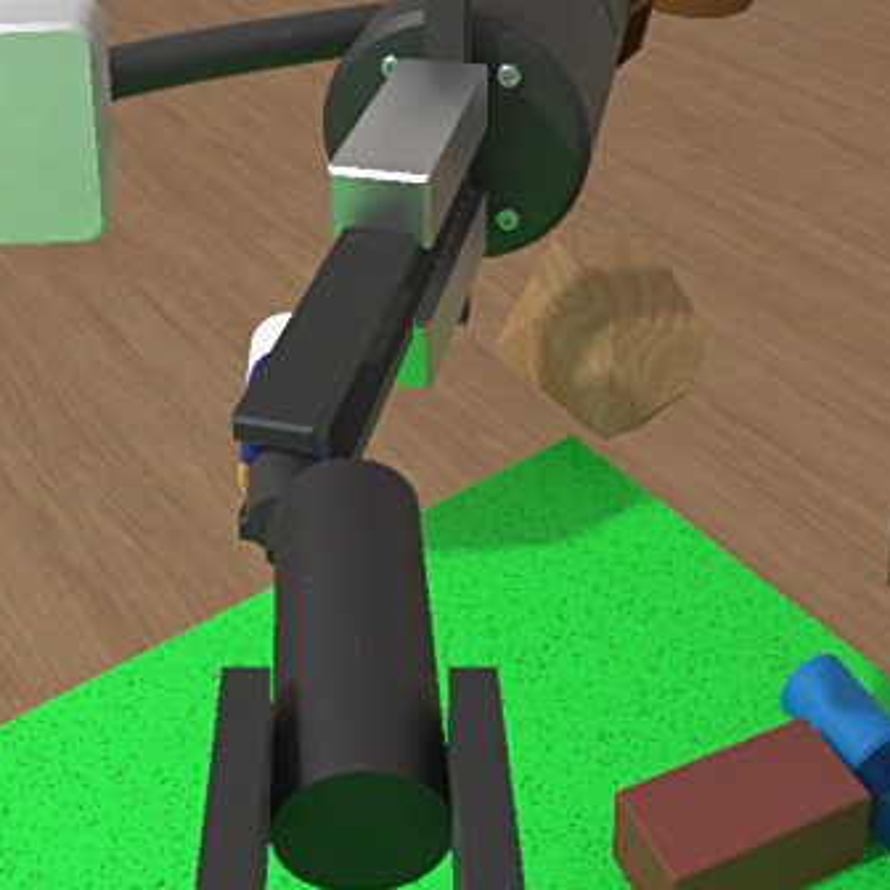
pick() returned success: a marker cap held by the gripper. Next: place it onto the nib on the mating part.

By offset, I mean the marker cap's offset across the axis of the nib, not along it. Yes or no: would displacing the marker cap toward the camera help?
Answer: No
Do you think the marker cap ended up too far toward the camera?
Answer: Yes
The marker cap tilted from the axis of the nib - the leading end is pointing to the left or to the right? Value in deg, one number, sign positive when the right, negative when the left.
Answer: -2
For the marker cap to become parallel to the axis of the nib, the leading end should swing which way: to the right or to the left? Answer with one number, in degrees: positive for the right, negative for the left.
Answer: 2
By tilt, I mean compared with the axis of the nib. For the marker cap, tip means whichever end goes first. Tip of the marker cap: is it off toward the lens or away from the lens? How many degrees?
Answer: Toward the lens, 5°
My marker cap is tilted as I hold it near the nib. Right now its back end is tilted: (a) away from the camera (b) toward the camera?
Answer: a
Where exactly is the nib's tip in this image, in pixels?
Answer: [277, 557]
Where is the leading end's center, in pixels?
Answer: [347, 511]
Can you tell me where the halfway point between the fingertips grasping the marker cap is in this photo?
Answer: [359, 717]
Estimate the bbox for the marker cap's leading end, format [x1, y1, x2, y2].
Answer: [275, 456, 419, 565]
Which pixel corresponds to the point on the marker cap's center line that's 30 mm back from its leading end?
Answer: [359, 768]
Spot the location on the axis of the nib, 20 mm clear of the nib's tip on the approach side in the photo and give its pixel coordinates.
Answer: [269, 674]
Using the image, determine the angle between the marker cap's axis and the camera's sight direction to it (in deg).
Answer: 44°
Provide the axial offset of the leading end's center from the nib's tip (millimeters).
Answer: 29 mm
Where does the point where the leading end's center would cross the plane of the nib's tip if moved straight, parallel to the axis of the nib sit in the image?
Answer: [347, 360]
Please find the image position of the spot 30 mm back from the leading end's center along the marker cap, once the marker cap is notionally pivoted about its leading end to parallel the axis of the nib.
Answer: [348, 744]
